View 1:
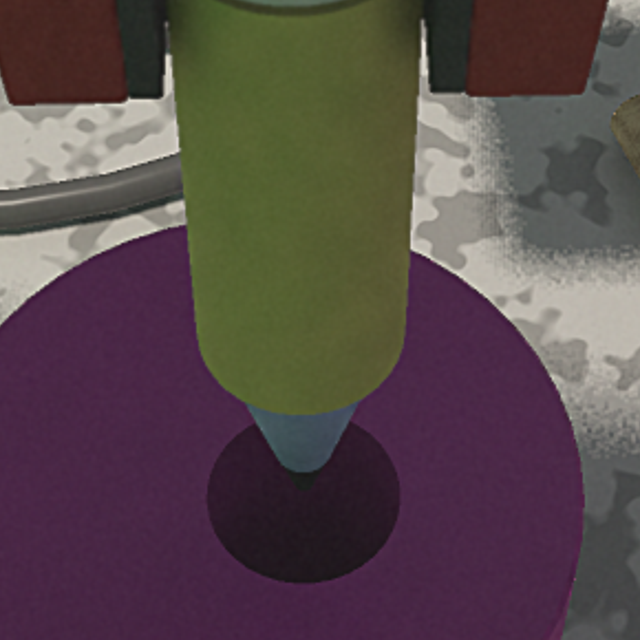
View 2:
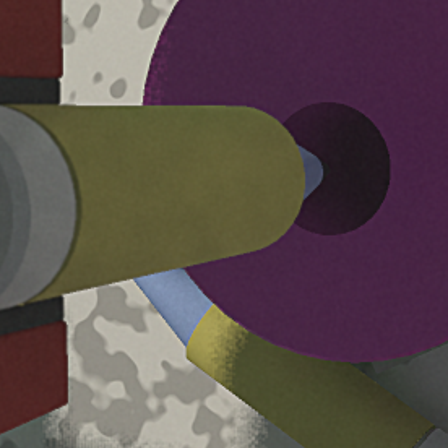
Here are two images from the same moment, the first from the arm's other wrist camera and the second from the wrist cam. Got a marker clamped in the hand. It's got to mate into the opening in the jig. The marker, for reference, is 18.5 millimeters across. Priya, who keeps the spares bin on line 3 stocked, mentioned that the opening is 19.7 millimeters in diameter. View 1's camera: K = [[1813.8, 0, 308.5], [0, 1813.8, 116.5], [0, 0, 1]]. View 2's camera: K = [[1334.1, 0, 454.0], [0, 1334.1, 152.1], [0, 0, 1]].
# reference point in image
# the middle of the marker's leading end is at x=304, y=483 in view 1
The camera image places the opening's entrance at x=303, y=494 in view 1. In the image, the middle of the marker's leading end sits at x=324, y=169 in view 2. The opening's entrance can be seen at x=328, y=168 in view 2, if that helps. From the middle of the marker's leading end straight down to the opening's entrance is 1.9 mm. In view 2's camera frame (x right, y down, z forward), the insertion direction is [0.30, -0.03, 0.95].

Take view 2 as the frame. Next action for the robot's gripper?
It's lined up and straight, so push it straight in.
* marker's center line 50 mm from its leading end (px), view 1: x=298, y=167
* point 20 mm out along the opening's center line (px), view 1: x=301, y=386
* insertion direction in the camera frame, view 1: [0.01, 0.66, 0.75]
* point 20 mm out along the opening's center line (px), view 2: x=269, y=175
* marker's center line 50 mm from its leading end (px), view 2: x=146, y=189
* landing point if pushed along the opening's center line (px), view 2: x=329, y=169
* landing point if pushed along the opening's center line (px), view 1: x=304, y=492
